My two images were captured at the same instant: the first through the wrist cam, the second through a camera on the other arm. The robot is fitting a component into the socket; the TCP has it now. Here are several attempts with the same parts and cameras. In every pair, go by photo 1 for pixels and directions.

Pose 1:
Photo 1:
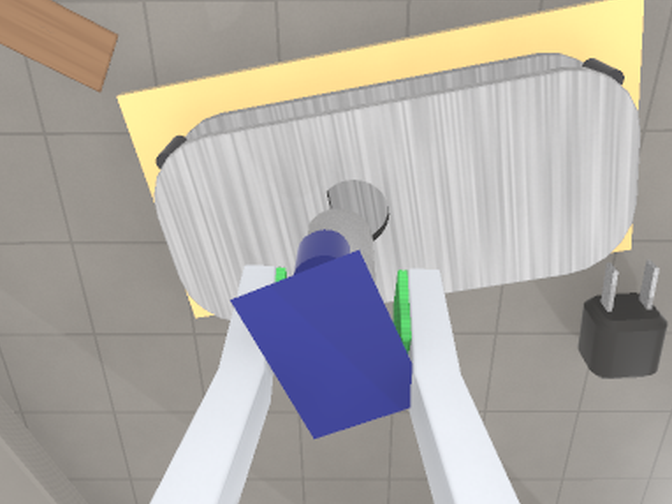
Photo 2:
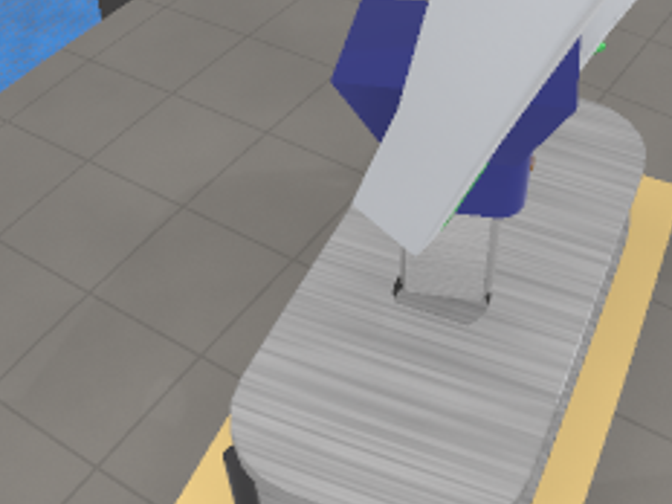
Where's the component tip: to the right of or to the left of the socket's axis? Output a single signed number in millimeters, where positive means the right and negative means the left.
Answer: -4
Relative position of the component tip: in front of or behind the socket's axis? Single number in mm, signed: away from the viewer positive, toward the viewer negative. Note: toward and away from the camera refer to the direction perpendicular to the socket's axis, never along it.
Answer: 3
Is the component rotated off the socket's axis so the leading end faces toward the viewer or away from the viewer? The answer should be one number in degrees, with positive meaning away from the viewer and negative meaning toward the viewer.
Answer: 0.0
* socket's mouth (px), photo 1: (353, 214)

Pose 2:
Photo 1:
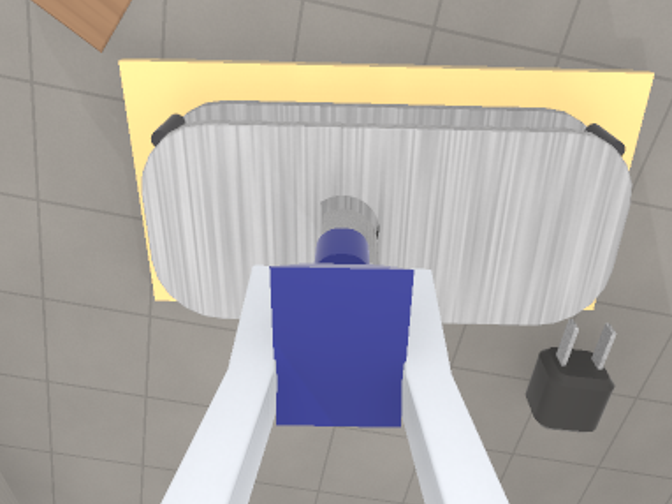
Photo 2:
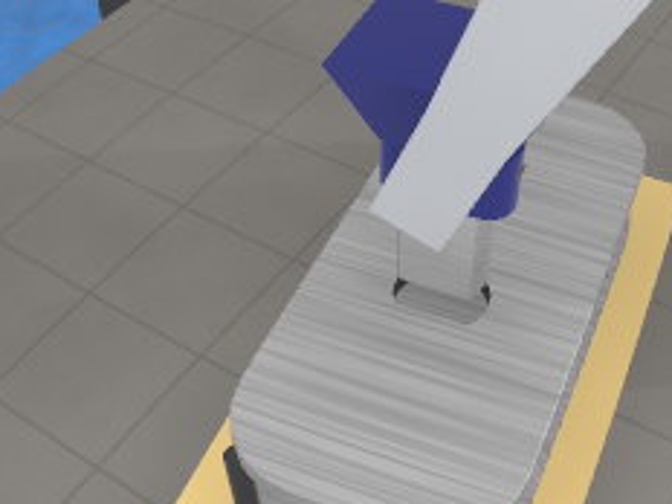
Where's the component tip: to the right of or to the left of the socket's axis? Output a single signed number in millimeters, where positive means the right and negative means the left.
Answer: 0
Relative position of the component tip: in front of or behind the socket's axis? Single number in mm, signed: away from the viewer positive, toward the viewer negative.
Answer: 0
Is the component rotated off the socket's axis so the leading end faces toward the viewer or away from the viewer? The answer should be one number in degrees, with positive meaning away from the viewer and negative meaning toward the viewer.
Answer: 0.0
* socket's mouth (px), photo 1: (342, 229)

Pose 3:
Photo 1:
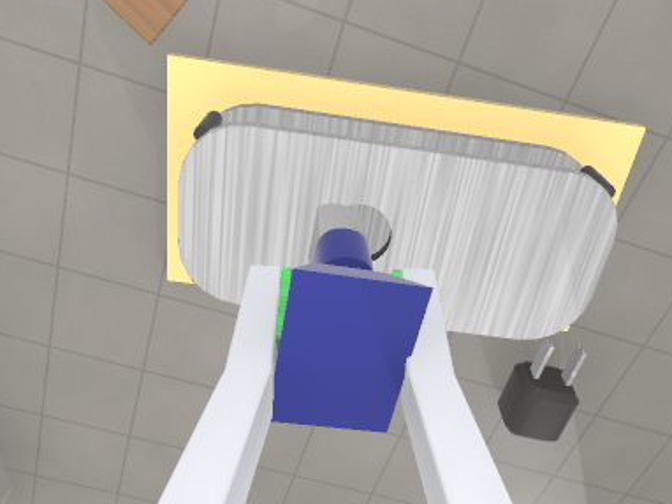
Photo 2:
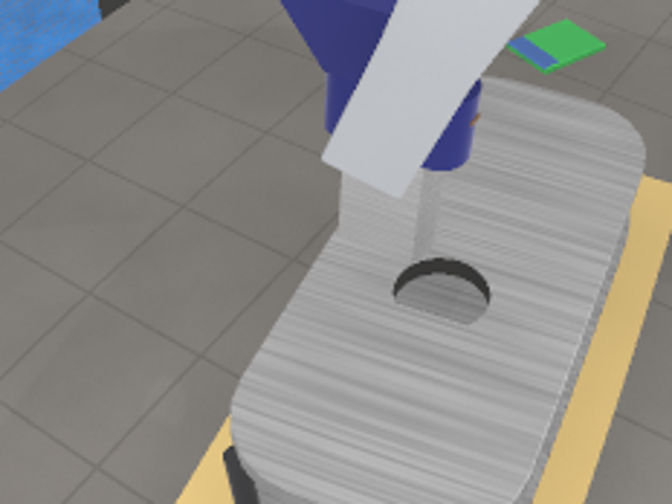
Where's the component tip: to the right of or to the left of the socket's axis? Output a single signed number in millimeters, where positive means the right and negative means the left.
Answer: -7
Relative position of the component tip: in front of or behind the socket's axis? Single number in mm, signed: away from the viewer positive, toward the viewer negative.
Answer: -10
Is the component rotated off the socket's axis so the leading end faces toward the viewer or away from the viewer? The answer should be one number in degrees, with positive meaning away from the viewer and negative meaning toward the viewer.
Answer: -3.2
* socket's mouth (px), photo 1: (358, 235)

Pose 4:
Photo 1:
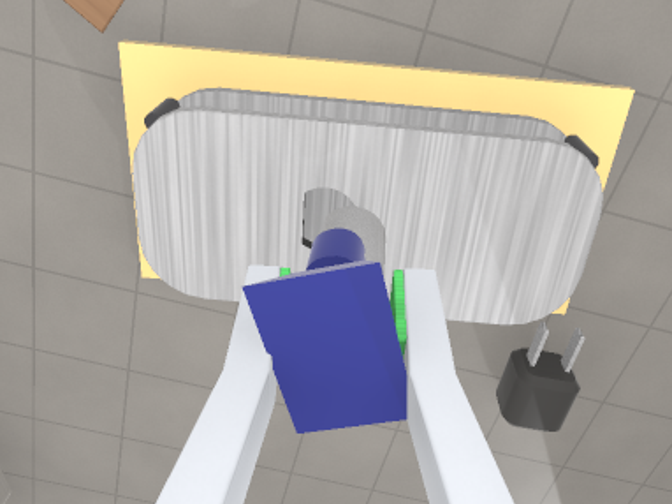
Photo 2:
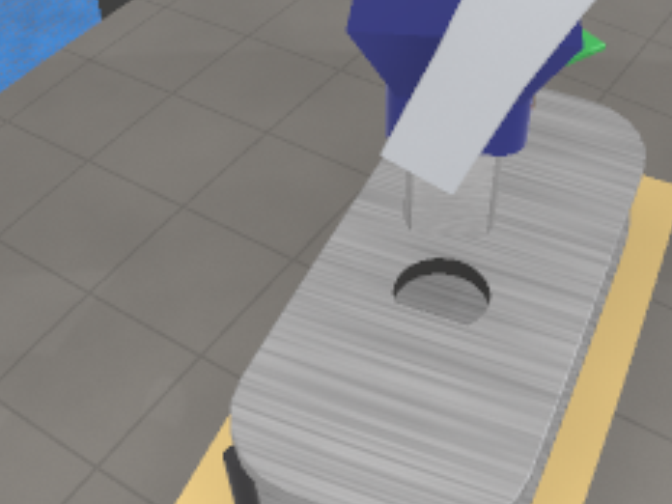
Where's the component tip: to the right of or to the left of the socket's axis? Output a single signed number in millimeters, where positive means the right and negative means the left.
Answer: 8
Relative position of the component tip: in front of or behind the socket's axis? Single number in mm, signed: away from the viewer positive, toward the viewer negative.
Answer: -2
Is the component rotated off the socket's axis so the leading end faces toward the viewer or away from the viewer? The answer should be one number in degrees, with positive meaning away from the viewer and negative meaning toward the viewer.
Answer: -1.2
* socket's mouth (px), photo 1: (324, 220)

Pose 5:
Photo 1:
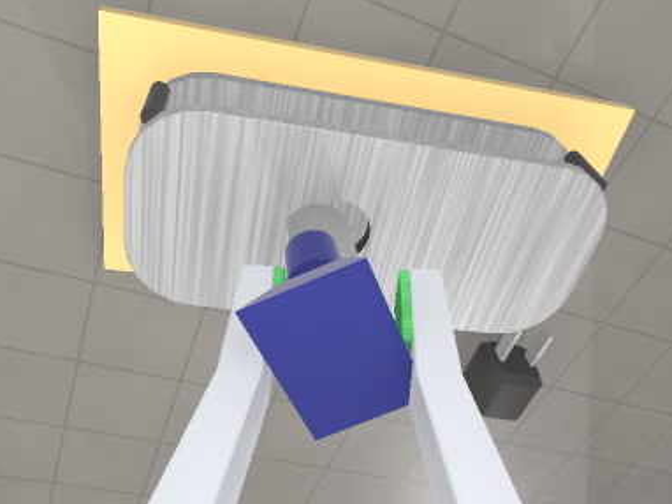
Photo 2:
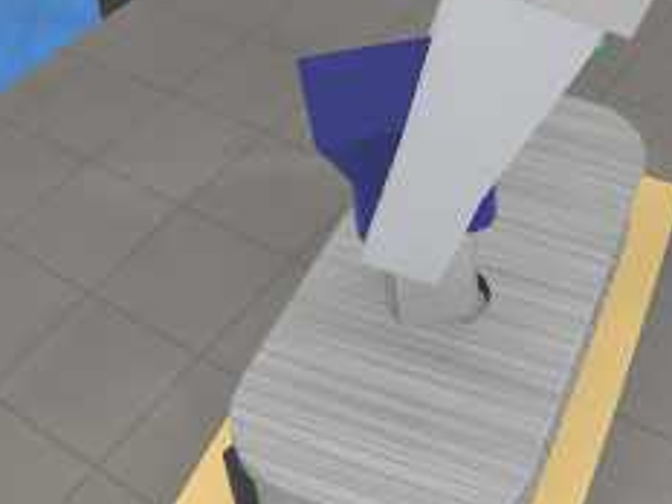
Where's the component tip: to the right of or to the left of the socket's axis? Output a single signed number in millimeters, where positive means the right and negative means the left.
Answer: -5
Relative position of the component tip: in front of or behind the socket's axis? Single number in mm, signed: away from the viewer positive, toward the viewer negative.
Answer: -2
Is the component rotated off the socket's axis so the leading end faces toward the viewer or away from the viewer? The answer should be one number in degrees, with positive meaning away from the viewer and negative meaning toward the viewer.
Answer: 5.0
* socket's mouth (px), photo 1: (333, 232)
